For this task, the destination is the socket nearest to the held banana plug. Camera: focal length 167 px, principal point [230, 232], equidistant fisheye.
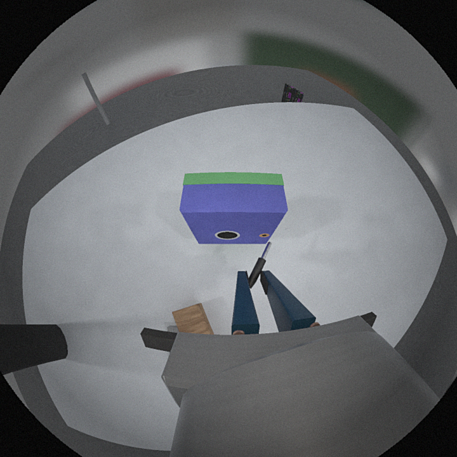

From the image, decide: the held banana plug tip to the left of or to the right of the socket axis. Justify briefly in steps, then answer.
Tip at [270, 242], socket at [264, 235]
Gap along the axis ≈ 7.1 mm
Pushed straight in, it lands at [269, 235]
Its miss has a component of 5.2 px to the right
Scale that way ≈ 1.06 px/mm
Offset = 5.2 / 1.06 = 4.9 mm
=> right
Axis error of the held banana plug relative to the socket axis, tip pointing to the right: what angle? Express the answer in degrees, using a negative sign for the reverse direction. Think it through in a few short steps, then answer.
Tip at [270, 242]
30 mm back along its center line: [256, 271]
If it were straight, that would be at [272, 274]
The difference has a component of 15.4 px to the left
At about 1.14 px/mm, that's 15.4 / 1.14 = 13.5 mm
Its back end leans asin(13.5 / 30) = 27° that way, so its tip points to the right
=> 27
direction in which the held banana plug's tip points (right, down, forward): [0.47, -0.82, 0.34]
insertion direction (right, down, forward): [0.00, -0.93, 0.36]
